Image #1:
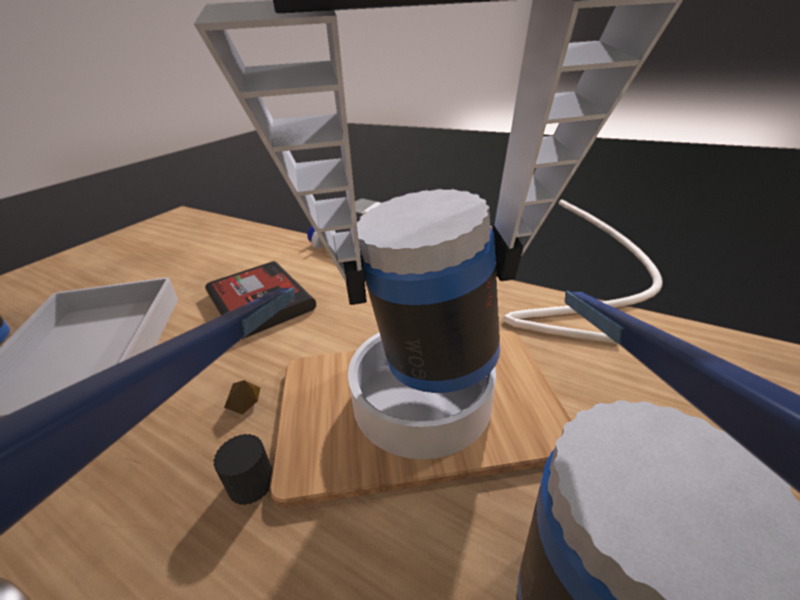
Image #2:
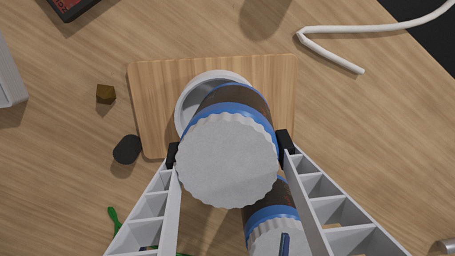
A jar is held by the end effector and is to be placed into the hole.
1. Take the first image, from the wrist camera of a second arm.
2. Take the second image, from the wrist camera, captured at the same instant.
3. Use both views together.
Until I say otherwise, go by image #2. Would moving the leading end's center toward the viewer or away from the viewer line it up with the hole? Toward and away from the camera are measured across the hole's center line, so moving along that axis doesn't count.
away
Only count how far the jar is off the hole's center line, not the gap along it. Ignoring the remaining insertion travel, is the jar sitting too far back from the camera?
No.
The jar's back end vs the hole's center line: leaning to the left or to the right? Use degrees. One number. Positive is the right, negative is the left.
-7.5
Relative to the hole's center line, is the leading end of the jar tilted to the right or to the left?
right
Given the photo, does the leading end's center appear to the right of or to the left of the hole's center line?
right
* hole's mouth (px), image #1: (420, 366)
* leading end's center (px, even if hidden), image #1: (442, 352)
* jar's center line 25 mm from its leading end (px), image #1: (437, 317)
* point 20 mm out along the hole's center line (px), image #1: (420, 339)
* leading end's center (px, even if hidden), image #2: (234, 117)
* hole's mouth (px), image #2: (219, 119)
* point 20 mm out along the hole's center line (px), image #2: (219, 127)
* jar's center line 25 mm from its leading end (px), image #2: (232, 128)
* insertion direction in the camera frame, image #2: [-0.05, -0.38, 0.92]
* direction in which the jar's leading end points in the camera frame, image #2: [0.08, -0.39, 0.92]
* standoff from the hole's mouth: 0.56 cm
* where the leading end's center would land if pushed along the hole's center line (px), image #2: (233, 115)
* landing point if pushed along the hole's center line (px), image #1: (442, 359)
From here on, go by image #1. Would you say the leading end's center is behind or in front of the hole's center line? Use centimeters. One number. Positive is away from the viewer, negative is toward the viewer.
+0.62
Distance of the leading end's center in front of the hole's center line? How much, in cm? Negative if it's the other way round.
-0.62
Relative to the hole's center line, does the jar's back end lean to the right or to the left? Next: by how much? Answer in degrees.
7.3° left
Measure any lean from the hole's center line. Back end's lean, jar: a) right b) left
b
